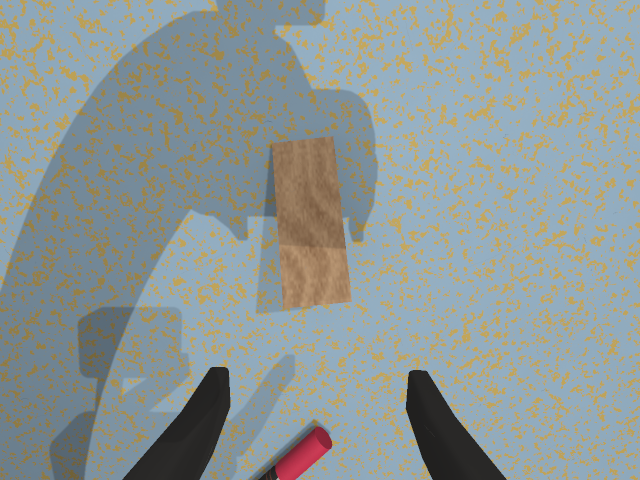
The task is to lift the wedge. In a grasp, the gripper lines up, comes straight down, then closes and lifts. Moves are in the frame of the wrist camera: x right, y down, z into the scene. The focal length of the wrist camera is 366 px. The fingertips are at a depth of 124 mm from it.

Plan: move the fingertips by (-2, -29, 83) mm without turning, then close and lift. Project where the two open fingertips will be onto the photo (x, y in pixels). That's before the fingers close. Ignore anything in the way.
(262, 277) and (368, 279)

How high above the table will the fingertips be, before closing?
21 mm

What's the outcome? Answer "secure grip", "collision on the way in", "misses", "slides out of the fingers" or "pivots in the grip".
secure grip
